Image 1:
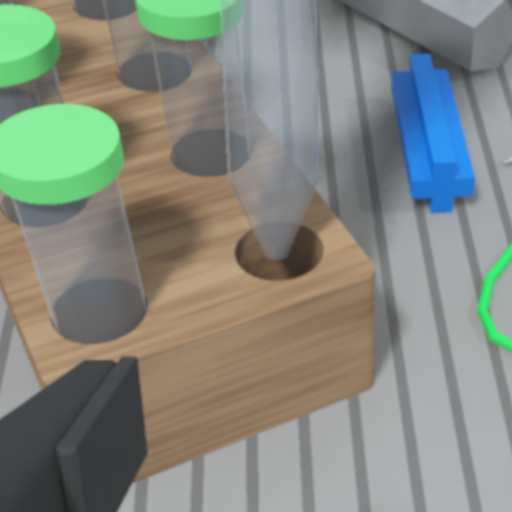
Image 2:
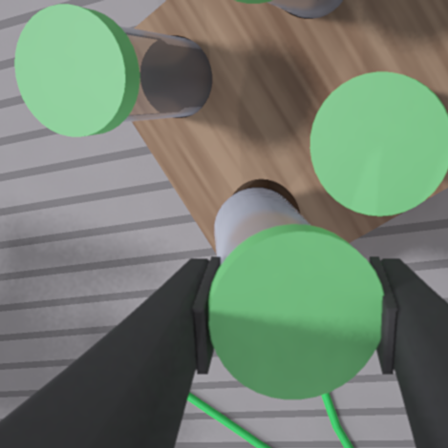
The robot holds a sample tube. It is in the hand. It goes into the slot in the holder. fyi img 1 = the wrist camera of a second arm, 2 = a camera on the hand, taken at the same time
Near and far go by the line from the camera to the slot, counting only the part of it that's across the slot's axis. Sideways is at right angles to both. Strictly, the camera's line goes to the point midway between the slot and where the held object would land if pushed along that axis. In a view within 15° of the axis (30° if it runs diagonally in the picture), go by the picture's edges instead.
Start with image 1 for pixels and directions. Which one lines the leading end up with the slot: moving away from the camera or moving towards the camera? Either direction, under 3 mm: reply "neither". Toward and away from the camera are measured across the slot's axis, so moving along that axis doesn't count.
Away

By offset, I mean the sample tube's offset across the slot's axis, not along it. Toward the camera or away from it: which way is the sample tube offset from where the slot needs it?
Toward

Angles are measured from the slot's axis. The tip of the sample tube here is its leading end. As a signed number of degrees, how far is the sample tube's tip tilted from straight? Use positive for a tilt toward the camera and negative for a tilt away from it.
+24°

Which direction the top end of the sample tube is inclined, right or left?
It is inclined to the right.

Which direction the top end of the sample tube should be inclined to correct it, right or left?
It should be inclined to the left.

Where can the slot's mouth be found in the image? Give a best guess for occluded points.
[279, 250]

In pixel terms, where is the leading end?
[276, 256]

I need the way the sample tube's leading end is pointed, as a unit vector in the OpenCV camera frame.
[-0.02, 0.92, 0.39]

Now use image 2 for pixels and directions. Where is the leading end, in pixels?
[250, 217]

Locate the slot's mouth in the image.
[263, 217]

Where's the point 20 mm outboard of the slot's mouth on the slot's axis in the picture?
[242, 230]

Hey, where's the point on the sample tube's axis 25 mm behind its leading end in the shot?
[257, 231]

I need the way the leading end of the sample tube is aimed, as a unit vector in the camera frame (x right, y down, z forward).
[-0.16, -0.24, 0.96]

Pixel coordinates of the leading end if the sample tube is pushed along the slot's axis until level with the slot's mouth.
[252, 216]

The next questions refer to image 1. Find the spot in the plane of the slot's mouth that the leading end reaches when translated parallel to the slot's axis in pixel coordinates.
[276, 259]

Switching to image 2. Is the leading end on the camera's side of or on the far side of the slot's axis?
Far side

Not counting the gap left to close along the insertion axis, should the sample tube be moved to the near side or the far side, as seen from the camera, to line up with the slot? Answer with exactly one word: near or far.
near

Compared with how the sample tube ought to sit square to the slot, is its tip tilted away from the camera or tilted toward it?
Away from the camera
